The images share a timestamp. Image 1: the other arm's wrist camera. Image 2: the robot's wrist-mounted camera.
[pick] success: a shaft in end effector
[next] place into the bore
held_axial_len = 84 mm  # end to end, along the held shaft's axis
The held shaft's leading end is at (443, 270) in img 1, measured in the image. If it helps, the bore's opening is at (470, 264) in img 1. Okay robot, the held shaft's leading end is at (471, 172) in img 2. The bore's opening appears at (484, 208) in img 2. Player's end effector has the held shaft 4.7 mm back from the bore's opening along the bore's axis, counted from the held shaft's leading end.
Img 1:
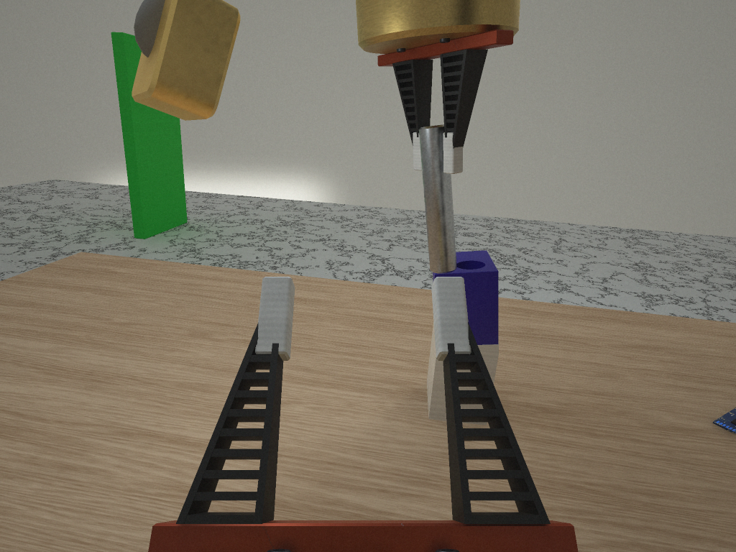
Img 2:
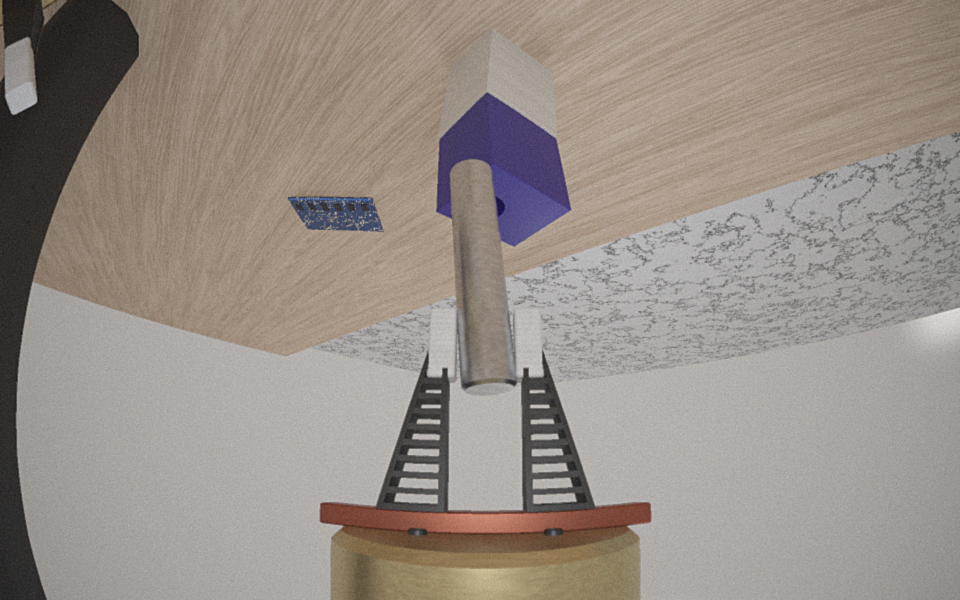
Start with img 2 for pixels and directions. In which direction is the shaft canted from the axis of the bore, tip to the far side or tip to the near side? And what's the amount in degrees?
0 degrees
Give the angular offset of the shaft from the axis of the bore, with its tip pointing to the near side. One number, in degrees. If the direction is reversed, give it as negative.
0
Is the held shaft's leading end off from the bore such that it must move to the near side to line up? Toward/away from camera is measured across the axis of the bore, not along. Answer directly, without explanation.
No
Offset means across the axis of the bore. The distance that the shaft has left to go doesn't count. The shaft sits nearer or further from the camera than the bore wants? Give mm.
Nearer, 28 mm.
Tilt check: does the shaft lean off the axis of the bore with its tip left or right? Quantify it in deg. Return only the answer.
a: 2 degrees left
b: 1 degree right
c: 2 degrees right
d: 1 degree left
a
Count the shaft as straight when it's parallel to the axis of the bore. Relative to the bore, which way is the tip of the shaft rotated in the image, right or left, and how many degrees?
Left, 2 degrees
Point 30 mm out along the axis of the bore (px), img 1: (469, 219)
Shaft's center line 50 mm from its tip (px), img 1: (437, 187)
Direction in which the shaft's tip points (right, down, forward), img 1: [0.12, 0.95, 0.29]
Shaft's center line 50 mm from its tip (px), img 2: (480, 285)
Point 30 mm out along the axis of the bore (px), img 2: (486, 265)
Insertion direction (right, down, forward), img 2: [-0.04, -0.90, 0.43]
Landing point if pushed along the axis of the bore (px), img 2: (470, 163)
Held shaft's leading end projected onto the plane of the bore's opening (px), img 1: (443, 277)
